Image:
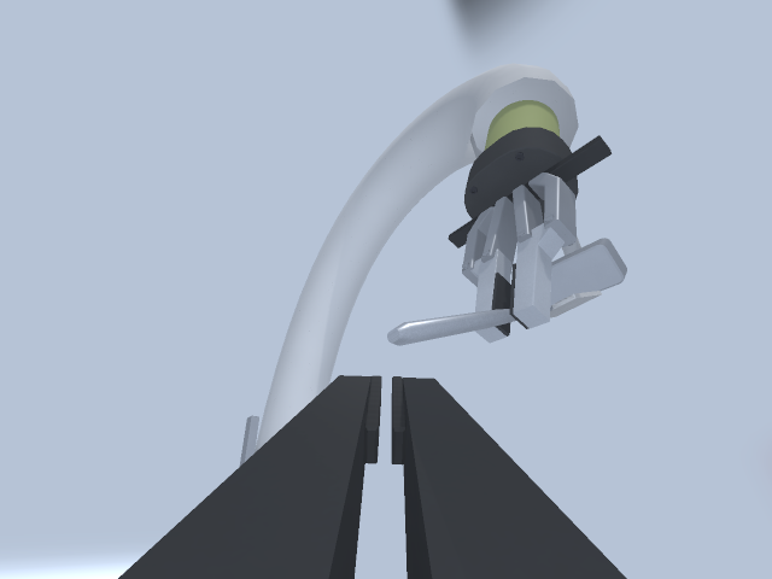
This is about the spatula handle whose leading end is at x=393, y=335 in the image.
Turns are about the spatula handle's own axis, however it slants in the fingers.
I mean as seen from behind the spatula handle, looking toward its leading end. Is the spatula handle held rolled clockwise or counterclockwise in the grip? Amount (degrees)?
clockwise, 6°
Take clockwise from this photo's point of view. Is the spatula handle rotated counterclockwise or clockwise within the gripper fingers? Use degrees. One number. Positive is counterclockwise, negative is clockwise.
6
